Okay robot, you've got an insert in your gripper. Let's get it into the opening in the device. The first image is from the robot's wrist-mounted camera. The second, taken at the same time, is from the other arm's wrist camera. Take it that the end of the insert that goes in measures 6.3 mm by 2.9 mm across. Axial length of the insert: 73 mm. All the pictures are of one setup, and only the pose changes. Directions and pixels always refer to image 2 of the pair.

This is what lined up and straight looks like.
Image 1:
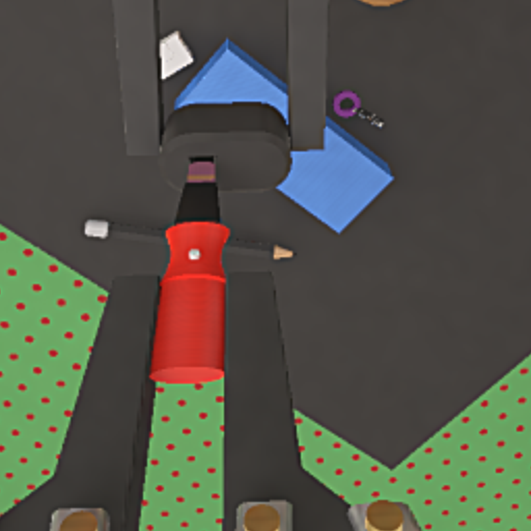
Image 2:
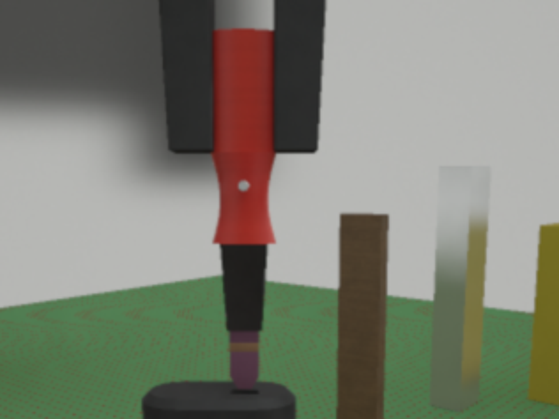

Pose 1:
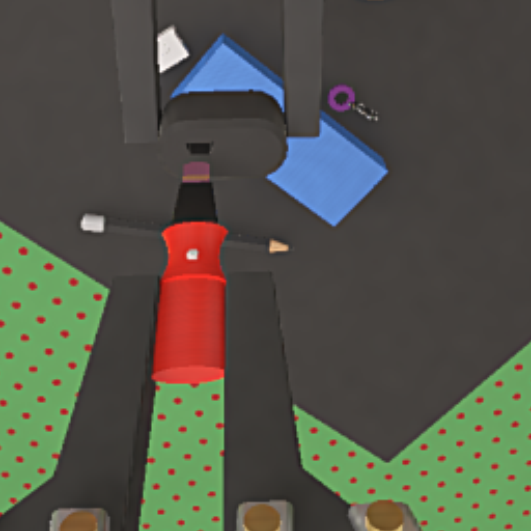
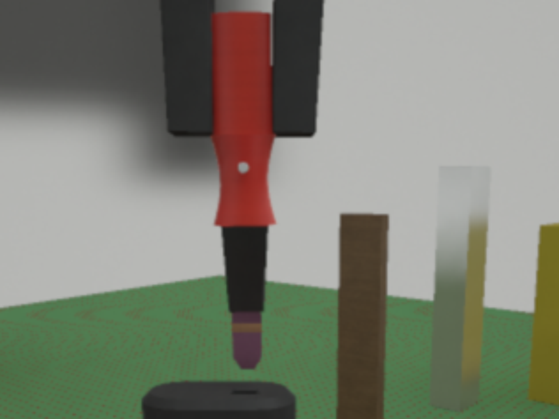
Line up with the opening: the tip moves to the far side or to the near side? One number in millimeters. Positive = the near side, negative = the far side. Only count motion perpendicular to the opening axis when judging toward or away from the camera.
1.9
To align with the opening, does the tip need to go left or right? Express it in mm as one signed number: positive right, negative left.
-0.7
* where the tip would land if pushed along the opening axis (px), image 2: (247, 388)
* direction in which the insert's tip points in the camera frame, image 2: [0.02, 0.99, 0.15]

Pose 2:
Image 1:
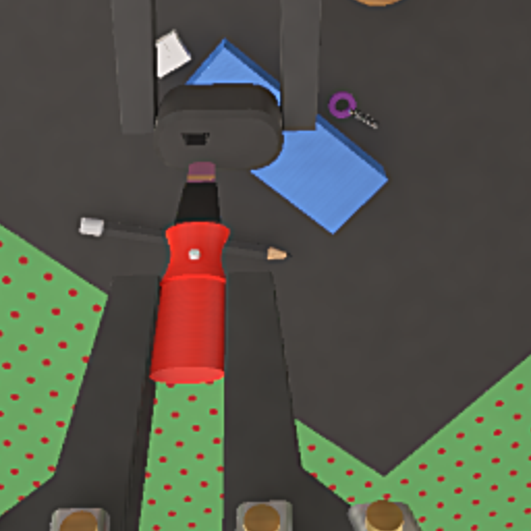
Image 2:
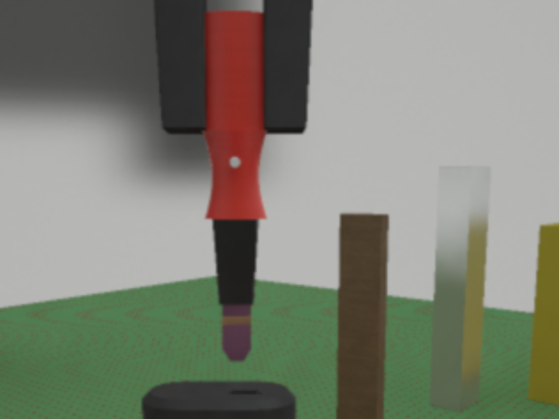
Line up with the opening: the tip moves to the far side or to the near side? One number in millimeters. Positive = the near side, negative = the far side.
4.2
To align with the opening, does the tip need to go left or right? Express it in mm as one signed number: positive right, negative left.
1.7
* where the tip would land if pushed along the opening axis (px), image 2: (237, 386)
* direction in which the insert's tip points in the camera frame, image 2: [0.00, 0.99, 0.13]

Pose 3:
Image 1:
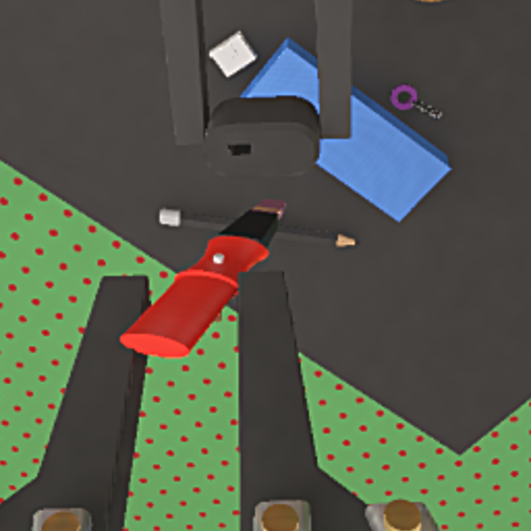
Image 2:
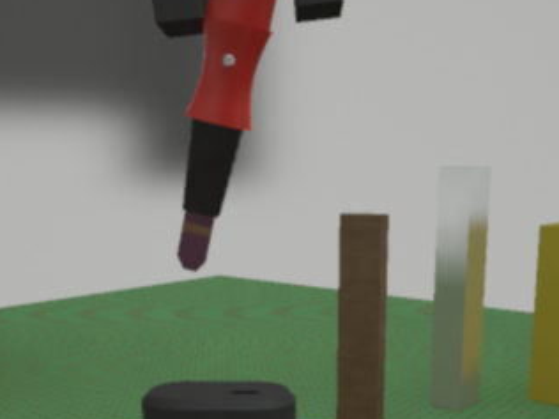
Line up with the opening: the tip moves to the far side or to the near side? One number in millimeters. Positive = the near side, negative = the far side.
2.6
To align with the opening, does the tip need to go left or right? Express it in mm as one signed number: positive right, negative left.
11.4
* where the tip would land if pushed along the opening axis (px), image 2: (192, 389)
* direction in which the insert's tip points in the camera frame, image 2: [-0.22, 0.91, 0.35]

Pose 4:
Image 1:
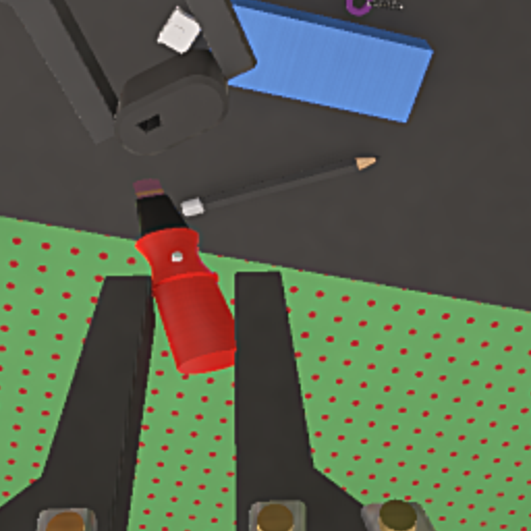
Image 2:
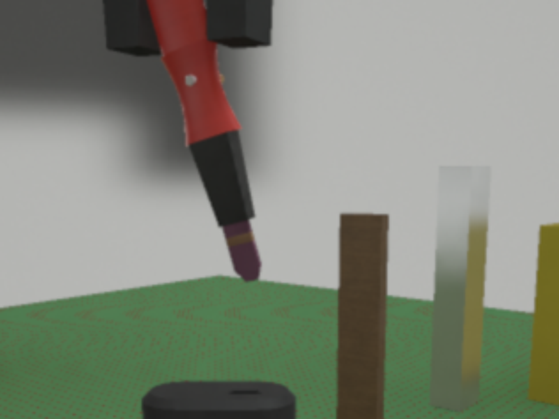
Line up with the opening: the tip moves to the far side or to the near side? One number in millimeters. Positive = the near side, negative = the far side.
3.0
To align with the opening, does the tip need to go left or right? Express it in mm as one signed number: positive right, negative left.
-2.0
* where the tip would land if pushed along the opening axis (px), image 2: (253, 387)
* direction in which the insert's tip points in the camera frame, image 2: [0.27, 0.95, 0.15]
